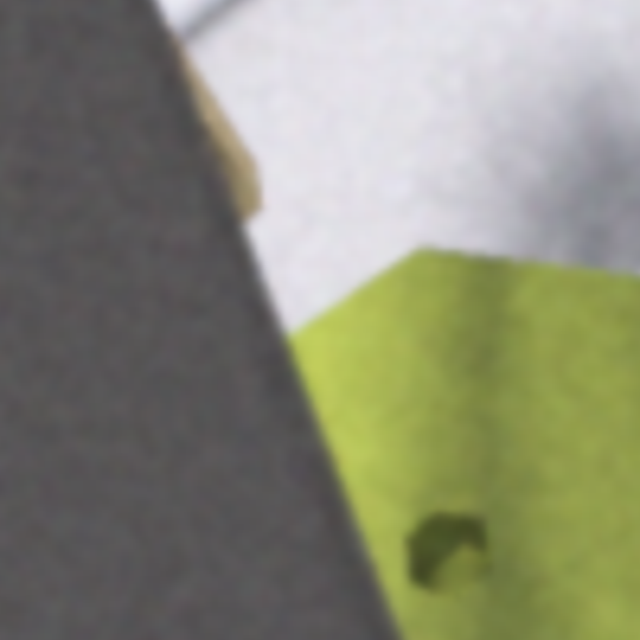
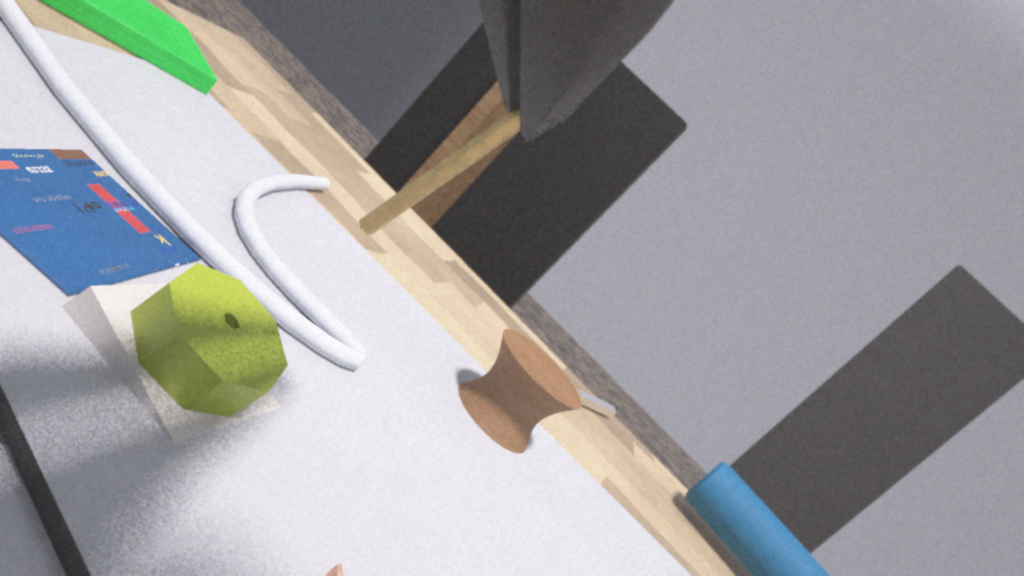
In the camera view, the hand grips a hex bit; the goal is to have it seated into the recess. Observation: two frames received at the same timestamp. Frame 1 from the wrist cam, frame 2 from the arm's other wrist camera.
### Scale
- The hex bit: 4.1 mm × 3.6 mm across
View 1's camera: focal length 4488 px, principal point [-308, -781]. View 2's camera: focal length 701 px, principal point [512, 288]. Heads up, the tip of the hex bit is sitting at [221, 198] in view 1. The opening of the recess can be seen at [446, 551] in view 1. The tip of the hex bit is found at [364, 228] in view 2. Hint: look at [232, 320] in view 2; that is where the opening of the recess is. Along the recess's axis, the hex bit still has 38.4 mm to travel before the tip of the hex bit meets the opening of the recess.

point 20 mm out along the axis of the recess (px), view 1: [335, 380]
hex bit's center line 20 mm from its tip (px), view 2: [439, 175]
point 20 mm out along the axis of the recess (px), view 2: [299, 273]
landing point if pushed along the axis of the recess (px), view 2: [232, 321]
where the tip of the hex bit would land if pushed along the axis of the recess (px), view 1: [448, 550]
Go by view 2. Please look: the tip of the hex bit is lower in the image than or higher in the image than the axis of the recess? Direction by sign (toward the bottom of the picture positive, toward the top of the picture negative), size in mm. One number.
0
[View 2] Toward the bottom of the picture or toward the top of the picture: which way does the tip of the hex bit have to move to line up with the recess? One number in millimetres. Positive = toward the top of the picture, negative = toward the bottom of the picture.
0
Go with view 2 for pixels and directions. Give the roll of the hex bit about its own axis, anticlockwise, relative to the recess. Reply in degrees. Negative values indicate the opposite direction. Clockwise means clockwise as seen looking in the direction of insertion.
0
